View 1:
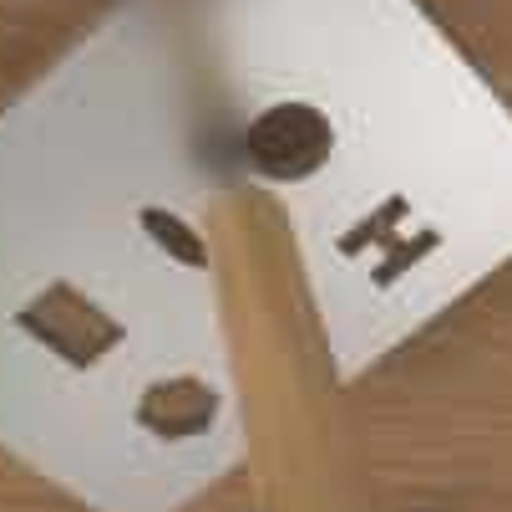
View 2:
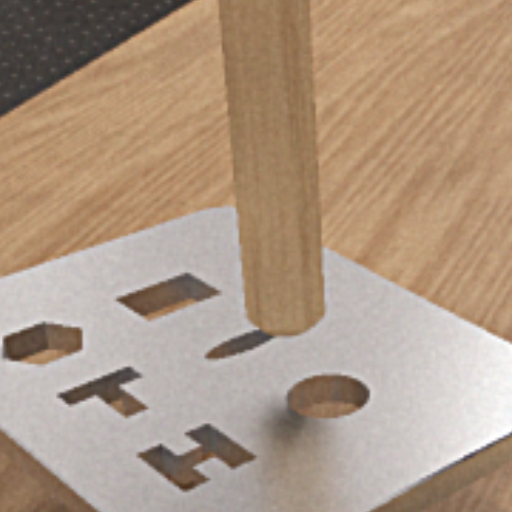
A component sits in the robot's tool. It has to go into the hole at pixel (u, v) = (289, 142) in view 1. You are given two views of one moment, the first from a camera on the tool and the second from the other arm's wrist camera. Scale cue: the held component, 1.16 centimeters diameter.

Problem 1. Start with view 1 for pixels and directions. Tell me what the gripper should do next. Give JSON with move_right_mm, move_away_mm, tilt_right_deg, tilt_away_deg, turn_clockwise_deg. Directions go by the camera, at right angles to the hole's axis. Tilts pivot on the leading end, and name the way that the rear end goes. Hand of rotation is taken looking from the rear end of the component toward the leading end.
{"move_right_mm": 8.9, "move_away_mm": -3.9, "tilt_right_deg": 0, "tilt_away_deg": 1, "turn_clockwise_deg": 0}
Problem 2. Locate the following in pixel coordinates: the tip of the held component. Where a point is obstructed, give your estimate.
x=242, y=215
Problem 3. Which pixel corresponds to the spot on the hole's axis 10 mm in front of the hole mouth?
x=302, y=179
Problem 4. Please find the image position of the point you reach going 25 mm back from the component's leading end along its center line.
x=271, y=328
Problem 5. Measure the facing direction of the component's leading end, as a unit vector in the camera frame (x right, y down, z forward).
[-0.14, -0.46, 0.87]
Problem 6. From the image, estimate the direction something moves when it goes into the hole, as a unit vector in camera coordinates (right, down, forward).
[-0.14, -0.48, 0.87]
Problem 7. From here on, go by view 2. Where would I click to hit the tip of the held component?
x=286, y=324
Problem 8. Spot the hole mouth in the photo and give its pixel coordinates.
x=328, y=395
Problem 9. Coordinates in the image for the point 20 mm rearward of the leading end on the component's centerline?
x=277, y=198
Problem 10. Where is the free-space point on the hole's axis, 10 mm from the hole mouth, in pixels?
x=324, y=336
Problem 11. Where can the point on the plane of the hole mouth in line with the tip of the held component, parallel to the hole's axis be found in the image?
x=290, y=369
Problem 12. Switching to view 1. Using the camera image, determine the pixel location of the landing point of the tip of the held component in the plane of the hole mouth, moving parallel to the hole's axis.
x=234, y=185
